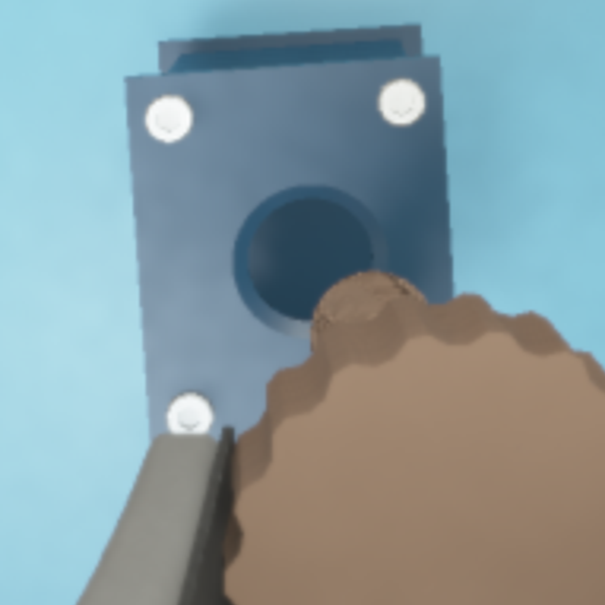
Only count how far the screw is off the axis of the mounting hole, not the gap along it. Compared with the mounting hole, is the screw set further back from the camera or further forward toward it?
Further back
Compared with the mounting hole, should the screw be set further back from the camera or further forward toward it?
Further forward
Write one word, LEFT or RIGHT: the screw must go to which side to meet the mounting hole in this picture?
LEFT
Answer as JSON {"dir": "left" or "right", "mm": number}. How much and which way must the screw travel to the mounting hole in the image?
{"dir": "left", "mm": 7}
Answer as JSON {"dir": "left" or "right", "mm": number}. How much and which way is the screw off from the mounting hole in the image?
{"dir": "right", "mm": 7}
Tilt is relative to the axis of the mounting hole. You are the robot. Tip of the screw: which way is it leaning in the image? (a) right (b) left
b
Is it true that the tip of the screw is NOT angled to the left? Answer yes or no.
no
